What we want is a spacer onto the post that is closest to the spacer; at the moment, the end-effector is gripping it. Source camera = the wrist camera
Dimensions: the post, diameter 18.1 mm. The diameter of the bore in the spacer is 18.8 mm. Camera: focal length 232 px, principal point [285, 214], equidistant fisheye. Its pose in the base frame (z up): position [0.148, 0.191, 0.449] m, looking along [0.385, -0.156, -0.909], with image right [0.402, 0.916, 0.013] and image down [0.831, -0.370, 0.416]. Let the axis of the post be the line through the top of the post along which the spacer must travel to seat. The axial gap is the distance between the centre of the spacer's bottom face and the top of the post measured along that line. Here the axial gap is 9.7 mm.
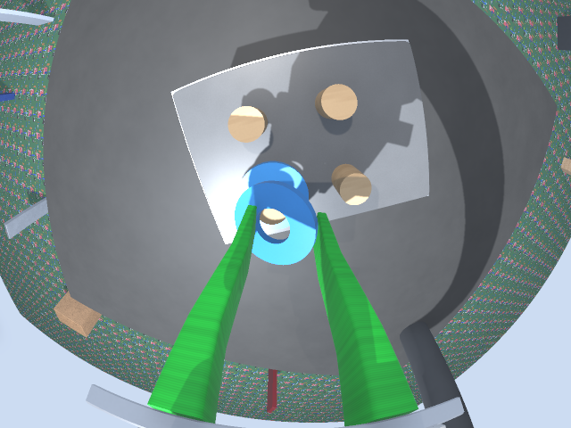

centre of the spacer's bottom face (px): [276, 222]
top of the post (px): [271, 209]
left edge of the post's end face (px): [254, 208]
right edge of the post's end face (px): [288, 211]
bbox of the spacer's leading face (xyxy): [239, 180, 318, 259]
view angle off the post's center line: 23.6 degrees
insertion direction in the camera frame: [-0.01, -0.42, 0.91]
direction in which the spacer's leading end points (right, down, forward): [0.38, -0.36, 0.85]
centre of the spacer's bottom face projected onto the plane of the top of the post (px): [276, 214]

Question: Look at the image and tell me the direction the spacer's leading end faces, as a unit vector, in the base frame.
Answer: [0.19, 0.35, -0.92]

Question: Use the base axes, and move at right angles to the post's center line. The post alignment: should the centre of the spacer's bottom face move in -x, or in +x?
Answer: -x

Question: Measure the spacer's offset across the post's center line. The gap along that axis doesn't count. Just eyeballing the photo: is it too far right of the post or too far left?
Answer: It's too far right.

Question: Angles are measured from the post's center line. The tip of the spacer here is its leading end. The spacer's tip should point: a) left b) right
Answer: a

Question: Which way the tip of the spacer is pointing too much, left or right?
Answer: It points too much to the right.

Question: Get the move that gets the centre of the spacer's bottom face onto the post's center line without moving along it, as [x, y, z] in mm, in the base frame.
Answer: [-3.8, -1.2, 0.0]

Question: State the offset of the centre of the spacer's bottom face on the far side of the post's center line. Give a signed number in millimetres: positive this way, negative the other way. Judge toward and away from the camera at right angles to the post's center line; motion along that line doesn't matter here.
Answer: +3

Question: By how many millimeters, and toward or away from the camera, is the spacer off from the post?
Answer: 3 mm away from the camera.
